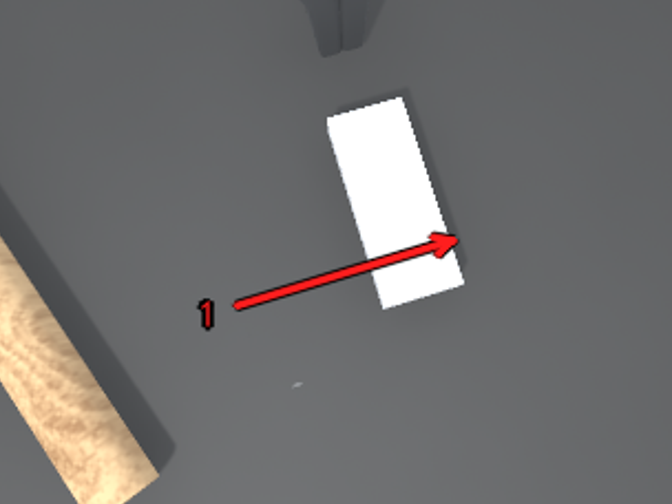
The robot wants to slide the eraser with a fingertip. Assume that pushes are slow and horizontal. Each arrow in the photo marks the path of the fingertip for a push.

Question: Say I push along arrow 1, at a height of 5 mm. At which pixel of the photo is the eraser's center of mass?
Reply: [392, 203]

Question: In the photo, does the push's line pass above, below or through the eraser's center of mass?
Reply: Below it

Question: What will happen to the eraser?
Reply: It slides, and turns counterclockwise by about 50° (seen from above).
